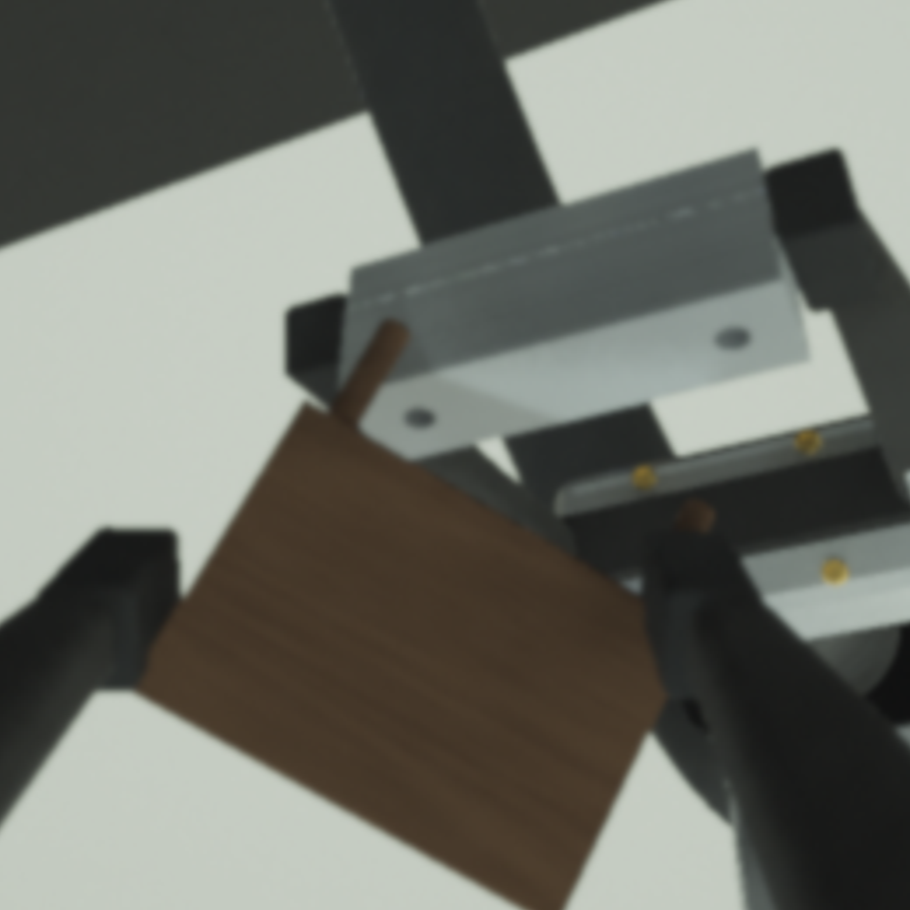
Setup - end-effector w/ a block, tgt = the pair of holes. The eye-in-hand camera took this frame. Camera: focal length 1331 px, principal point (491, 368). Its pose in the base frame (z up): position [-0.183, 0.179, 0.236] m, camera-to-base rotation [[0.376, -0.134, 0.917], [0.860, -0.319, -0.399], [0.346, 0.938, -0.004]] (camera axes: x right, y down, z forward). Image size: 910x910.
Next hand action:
Tilt the block's rear end 29° right and 17° to the near side, pivoting on its leading end. Turn it 42° counterclockwise, as seen from its rear end. Move the block 2.4 mm right and 5.6 mm to the far side. Then guide it straight in.
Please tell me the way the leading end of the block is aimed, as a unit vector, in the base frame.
[0.56, 0.55, -0.62]
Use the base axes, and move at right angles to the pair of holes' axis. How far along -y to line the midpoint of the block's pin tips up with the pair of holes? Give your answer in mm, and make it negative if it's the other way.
0.4
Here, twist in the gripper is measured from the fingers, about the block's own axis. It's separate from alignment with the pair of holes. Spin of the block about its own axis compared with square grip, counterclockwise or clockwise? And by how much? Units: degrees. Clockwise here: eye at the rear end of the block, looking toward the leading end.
14° clockwise
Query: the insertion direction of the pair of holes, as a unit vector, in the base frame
[0.69, 0.00, -0.73]
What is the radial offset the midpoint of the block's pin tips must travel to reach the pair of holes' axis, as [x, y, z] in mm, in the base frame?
[4.4, -0.4, 4.2]
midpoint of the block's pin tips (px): (551, 415)
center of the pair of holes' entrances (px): (570, 380)
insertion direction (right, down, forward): [0.00, -0.78, 0.63]
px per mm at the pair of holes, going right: 7.8
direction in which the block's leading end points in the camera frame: [0.47, -0.83, 0.30]
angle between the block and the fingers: 64°
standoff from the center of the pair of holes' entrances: 9.9 mm
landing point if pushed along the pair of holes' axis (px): (549, 352)
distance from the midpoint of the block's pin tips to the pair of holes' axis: 6.1 mm
